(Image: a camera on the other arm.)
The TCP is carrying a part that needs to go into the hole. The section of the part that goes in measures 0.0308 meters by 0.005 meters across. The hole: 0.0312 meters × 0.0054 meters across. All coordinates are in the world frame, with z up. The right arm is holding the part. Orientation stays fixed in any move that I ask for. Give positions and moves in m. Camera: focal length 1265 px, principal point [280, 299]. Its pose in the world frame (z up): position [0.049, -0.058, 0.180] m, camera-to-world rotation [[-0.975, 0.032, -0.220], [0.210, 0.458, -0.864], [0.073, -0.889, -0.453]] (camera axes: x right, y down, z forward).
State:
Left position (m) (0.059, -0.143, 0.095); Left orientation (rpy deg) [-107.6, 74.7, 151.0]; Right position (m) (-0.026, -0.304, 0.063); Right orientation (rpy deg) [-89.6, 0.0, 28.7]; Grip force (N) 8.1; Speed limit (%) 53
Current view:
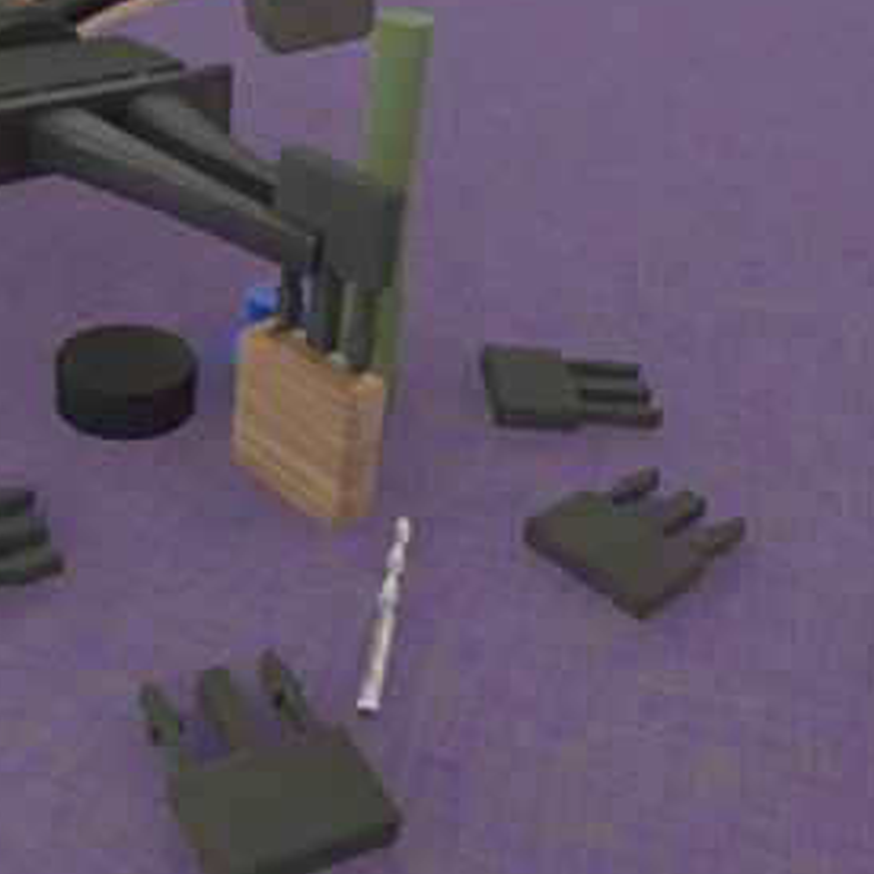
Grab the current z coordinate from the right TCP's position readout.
0.063 m
